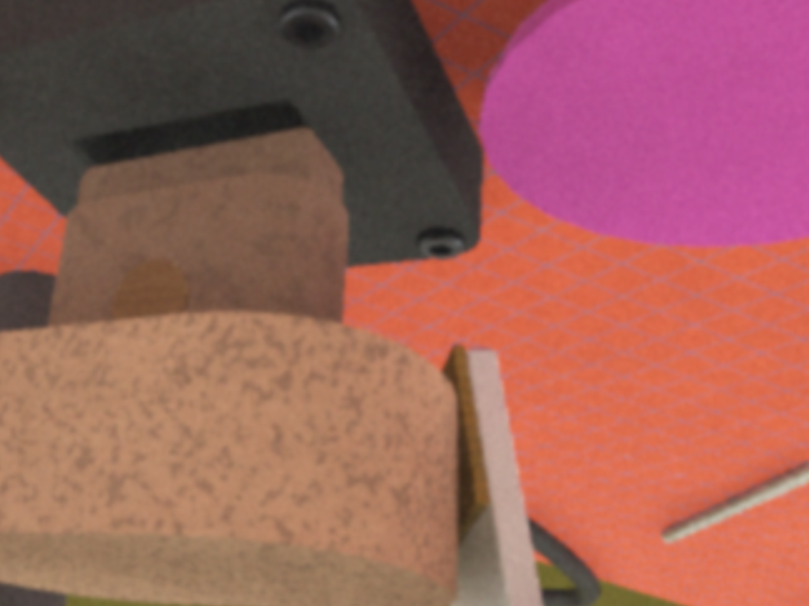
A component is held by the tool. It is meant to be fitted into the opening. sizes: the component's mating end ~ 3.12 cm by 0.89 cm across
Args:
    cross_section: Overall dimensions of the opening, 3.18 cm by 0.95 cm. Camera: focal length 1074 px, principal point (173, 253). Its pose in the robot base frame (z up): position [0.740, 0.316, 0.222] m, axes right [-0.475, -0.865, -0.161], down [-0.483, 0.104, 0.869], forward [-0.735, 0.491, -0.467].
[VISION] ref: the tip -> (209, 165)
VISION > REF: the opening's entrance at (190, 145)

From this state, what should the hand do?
Swing the component's tail end 3° left and 3° towards the camera, pivoting on its tip. Shift the component 3 mm left and 7 mm away from the camera. Then slide it straight in.
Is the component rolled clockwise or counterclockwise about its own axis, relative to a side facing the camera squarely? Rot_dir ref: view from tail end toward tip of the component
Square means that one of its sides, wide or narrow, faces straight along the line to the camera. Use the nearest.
counterclockwise
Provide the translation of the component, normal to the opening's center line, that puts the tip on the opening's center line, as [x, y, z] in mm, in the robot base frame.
[-4.0, 6.0, 0.0]
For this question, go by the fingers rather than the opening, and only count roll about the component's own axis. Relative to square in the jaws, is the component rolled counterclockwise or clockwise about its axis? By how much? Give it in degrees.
30° counterclockwise
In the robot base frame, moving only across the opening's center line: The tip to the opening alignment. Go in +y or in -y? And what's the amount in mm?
6 mm +y
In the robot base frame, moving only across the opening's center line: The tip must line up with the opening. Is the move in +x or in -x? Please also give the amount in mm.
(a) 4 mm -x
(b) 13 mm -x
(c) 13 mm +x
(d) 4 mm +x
a
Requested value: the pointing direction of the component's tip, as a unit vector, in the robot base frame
[0.08, 0.01, -1.00]
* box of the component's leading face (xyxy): [89, 126, 336, 198]
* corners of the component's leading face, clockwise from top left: (89, 168), (308, 126), (336, 163), (124, 198)
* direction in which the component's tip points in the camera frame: [0.11, -0.90, 0.42]
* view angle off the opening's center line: 56°
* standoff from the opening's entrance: 7 mm
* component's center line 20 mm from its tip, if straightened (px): (183, 313)
